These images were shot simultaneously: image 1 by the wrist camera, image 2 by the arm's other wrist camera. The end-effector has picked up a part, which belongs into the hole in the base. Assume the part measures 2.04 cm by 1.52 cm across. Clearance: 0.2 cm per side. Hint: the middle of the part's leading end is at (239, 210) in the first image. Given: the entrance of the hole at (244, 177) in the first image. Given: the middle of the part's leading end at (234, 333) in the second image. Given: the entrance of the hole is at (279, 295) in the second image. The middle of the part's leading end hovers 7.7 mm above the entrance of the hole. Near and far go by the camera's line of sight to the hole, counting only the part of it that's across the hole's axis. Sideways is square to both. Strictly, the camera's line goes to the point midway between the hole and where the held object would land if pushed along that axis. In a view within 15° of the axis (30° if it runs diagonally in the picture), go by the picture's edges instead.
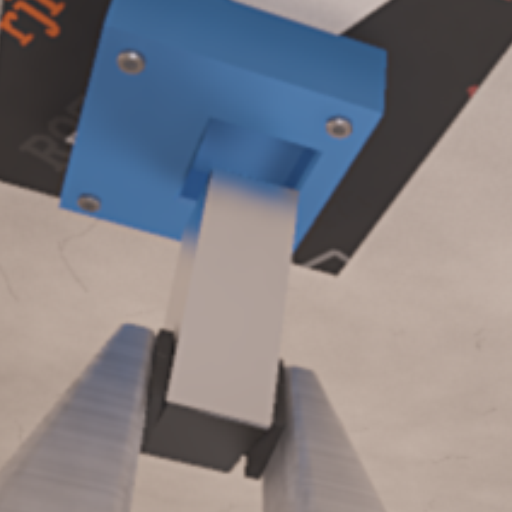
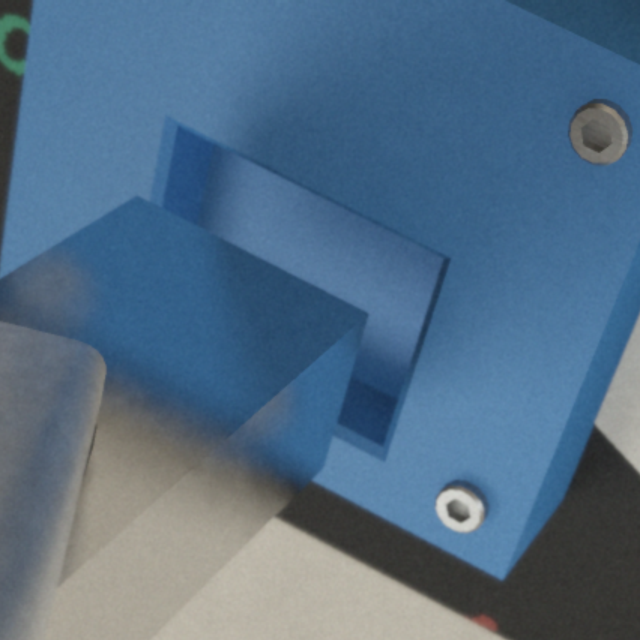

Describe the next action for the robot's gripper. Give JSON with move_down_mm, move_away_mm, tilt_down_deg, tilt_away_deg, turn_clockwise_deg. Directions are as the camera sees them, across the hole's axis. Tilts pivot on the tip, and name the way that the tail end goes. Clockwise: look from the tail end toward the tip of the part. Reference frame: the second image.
{"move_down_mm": -0.2, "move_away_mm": 0.2, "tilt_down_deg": 0, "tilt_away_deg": 0, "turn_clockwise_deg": 0}
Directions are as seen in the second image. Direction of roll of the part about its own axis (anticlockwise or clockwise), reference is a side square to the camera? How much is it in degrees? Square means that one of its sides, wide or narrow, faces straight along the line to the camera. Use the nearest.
31 deg anticlockwise
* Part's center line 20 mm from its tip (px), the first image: (222, 308)
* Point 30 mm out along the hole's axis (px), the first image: (219, 321)
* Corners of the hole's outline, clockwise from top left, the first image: (212, 120), (317, 153), (273, 226), (178, 199)
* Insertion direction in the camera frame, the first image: [0.11, -0.77, 0.62]
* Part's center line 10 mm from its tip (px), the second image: (167, 387)
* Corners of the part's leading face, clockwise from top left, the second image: (139, 193), (371, 311), (325, 465), (110, 353)
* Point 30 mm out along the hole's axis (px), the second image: (67, 460)
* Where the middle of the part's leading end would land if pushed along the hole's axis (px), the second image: (281, 296)
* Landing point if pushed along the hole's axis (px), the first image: (245, 176)
